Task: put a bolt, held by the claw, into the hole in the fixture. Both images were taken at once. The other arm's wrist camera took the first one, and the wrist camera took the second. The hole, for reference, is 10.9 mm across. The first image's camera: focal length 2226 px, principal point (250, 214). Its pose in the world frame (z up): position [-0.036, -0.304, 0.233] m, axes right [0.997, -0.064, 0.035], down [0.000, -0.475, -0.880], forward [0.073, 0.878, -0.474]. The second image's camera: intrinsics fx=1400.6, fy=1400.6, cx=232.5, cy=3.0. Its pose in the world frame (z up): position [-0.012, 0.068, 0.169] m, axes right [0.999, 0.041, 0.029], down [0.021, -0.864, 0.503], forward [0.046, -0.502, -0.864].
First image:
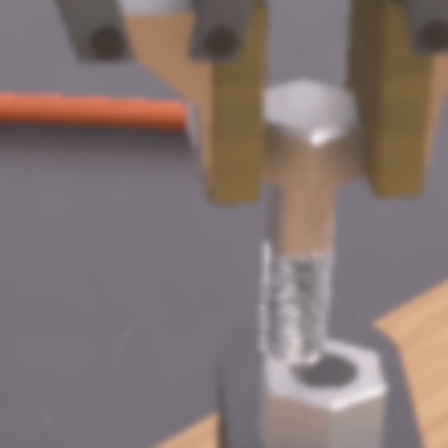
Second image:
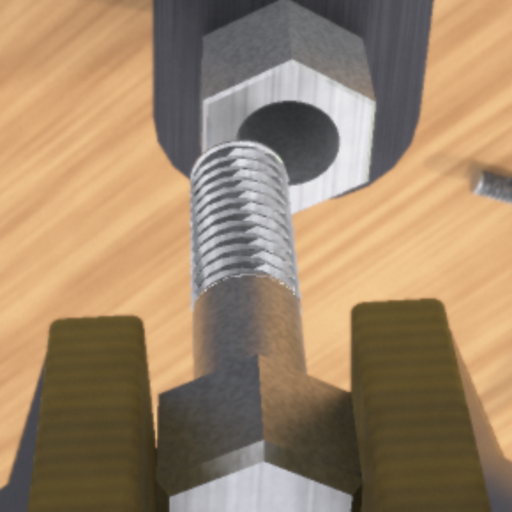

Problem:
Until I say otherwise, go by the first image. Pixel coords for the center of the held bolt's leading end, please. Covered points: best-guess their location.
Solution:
(292, 347)
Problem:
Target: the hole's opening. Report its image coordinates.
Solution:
(324, 370)
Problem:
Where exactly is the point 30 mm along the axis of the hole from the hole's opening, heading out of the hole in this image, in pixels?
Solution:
(334, 196)
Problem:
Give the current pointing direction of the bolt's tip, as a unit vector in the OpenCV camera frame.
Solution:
[-0.04, 0.86, 0.51]
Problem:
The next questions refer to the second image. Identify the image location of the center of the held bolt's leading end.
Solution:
(238, 175)
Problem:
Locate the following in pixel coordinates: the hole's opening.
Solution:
(287, 144)
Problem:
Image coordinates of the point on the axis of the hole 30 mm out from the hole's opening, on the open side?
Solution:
(309, 352)
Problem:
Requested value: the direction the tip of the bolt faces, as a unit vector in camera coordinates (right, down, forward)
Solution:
[-0.03, -0.54, 0.84]
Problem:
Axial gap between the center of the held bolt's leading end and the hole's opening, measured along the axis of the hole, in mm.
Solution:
4.6 mm
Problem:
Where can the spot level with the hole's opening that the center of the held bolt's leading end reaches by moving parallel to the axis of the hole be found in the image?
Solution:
(237, 148)
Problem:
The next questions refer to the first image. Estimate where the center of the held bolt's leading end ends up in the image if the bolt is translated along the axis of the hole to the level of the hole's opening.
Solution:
(290, 373)
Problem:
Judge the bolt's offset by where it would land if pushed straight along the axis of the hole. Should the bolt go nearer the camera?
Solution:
No
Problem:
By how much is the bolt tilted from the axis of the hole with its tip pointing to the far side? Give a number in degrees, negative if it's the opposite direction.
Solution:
3
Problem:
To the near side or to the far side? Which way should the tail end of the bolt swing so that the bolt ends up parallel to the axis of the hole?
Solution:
Far side
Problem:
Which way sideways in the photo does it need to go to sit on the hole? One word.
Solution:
right
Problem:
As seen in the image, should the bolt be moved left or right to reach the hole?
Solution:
Right
